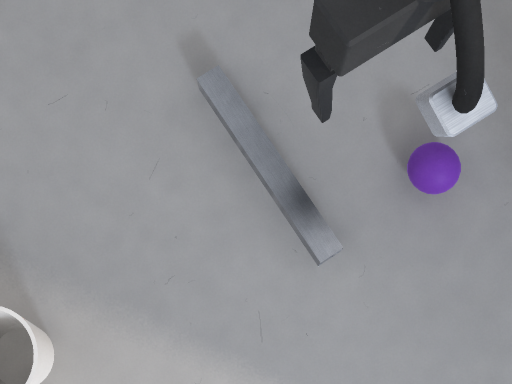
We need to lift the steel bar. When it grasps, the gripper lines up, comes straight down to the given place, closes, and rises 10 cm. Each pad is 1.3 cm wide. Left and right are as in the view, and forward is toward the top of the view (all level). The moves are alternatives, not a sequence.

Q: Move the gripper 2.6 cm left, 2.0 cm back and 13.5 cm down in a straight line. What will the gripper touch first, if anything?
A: The steel bar

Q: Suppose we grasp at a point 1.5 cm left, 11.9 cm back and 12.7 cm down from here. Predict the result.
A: The fingers miss it, and close on air.

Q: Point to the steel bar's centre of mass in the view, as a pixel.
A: [267, 164]
